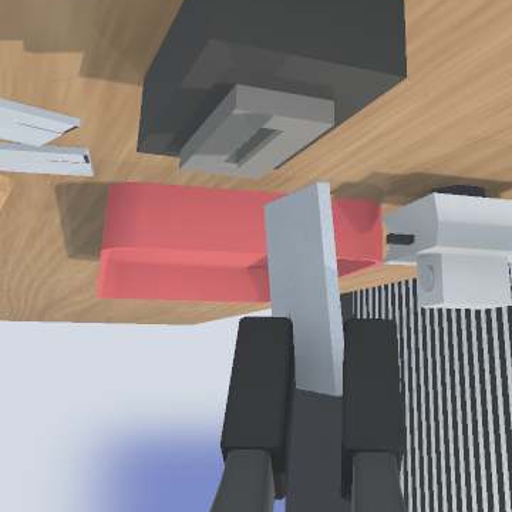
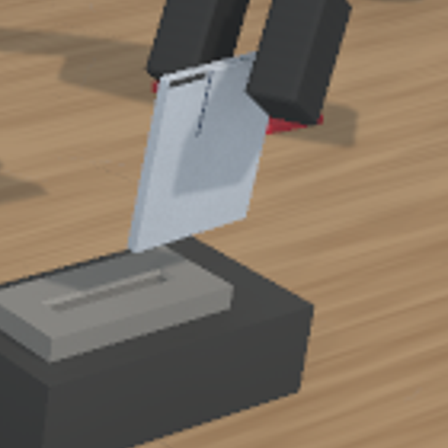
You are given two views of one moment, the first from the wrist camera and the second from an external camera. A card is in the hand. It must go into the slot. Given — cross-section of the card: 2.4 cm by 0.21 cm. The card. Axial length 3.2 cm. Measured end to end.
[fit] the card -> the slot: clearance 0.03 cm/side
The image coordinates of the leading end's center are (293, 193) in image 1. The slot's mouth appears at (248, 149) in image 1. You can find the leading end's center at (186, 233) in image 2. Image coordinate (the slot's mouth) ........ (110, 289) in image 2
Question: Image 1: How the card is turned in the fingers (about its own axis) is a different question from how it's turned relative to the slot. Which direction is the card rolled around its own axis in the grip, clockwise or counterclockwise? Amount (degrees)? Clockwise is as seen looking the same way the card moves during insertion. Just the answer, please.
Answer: 27° clockwise
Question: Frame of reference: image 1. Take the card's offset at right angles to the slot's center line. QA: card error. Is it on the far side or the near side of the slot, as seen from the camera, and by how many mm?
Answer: Near side, 8.3 mm
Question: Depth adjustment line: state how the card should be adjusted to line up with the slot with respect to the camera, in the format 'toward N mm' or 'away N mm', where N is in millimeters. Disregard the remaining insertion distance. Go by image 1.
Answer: away 8.3 mm
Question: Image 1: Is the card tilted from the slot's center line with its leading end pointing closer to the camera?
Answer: yes
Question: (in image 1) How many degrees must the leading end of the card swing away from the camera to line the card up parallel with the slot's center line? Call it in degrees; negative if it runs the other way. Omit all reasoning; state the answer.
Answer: 5
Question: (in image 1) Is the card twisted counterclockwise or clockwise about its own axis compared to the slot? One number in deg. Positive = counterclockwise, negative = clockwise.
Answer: -1
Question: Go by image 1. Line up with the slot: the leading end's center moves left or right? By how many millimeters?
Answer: 8.3 mm left
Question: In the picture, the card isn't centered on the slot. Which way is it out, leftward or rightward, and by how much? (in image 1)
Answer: Rightward, 8.3 mm
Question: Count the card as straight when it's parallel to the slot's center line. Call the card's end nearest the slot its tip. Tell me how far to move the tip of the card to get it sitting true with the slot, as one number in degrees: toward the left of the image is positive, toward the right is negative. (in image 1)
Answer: -6°
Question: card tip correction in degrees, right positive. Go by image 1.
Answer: 6
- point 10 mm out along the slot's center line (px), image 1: (246, 201)
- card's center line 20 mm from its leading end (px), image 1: (303, 312)
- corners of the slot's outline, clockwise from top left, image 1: (222, 165), (263, 129), (278, 131), (236, 167)
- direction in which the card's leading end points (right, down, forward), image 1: [-0.10, -0.97, 0.23]
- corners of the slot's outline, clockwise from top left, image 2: (47, 302), (160, 270), (171, 277), (58, 309)
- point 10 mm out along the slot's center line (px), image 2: (117, 235)
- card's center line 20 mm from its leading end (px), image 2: (209, 128)
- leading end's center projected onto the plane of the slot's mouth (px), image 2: (178, 288)
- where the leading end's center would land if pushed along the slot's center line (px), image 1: (294, 137)
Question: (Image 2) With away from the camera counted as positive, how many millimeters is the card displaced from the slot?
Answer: 4.0 mm
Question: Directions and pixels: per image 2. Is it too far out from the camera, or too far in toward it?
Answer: Too far out from the camera, 4.0 mm.
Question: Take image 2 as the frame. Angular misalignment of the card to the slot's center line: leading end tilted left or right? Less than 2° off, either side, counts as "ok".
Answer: left
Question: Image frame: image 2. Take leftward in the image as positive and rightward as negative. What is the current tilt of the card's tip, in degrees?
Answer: 3°
